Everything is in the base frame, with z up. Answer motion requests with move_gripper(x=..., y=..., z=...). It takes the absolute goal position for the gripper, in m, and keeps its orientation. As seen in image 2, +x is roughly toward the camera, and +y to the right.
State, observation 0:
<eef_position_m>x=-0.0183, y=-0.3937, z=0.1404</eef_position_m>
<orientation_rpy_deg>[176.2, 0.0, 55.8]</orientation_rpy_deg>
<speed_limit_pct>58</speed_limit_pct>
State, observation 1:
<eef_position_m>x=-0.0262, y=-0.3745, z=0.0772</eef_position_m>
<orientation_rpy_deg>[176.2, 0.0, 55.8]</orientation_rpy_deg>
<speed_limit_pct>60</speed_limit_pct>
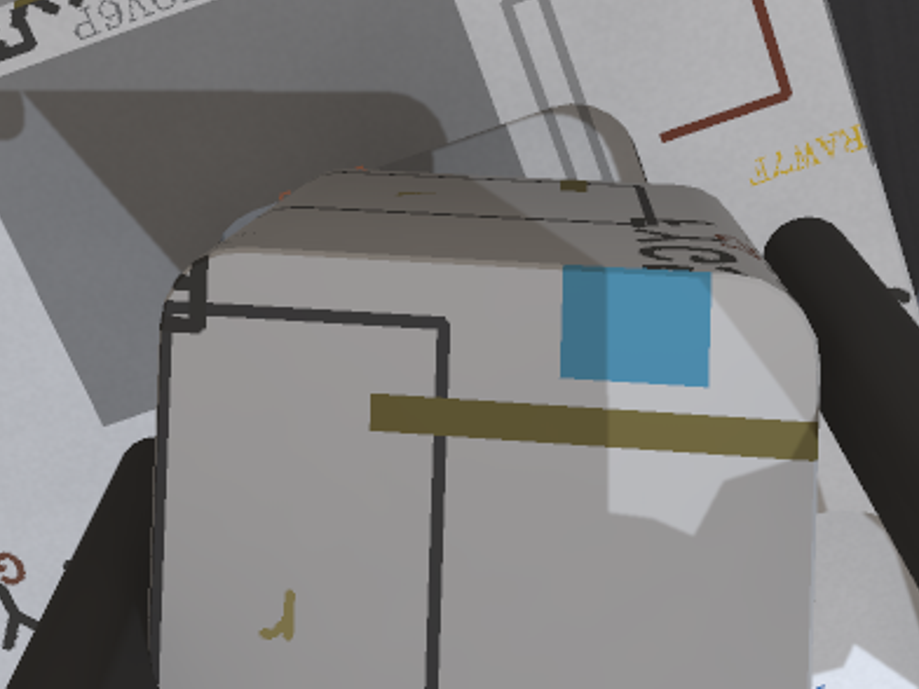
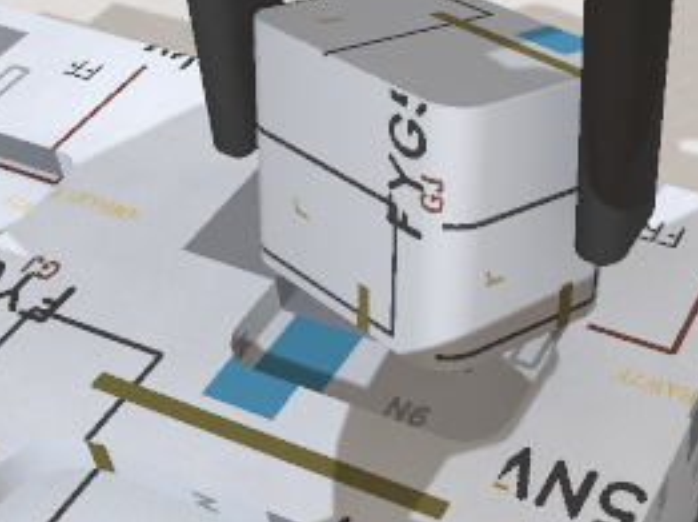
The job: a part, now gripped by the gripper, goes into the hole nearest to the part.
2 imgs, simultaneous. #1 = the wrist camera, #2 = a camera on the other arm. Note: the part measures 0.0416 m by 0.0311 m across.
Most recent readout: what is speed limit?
60%
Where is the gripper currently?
x=-0.0262, y=-0.3745, z=0.0772
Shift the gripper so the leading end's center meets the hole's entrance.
move_gripper(x=-0.0286, y=-0.3783, z=0.0668)
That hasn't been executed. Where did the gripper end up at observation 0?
x=-0.0183, y=-0.3937, z=0.1404
